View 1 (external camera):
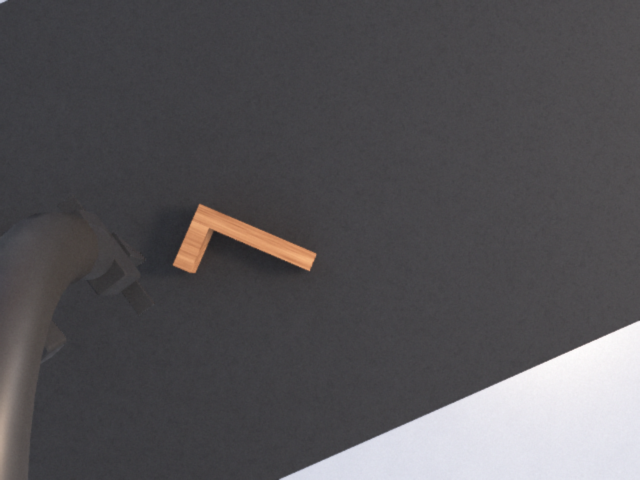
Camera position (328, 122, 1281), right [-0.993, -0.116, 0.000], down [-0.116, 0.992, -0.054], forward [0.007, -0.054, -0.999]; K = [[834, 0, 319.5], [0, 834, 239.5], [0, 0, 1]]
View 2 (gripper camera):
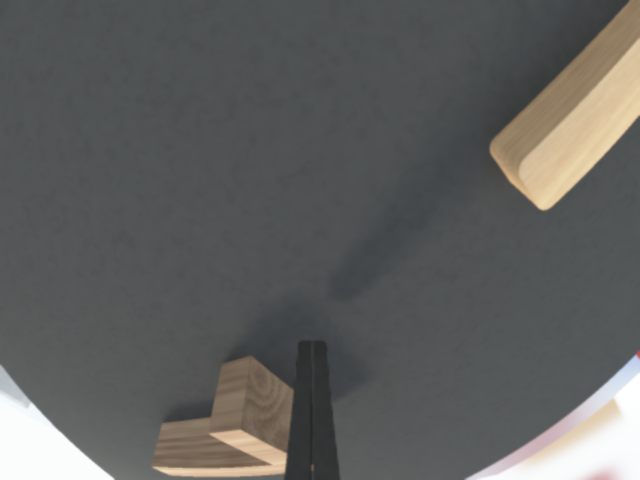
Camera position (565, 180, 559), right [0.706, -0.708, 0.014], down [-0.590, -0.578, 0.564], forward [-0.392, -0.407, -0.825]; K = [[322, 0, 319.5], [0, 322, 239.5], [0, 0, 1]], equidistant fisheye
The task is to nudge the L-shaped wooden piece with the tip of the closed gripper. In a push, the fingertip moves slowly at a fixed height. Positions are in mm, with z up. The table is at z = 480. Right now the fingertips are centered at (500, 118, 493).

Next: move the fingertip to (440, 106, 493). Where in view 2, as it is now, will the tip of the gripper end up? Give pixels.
(240, 408)

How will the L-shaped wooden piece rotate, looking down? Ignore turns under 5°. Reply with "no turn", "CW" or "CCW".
CCW

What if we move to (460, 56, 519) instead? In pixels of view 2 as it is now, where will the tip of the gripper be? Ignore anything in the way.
(347, 474)

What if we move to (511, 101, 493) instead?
(367, 353)

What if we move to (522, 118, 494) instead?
(361, 319)

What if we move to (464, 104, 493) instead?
(277, 395)
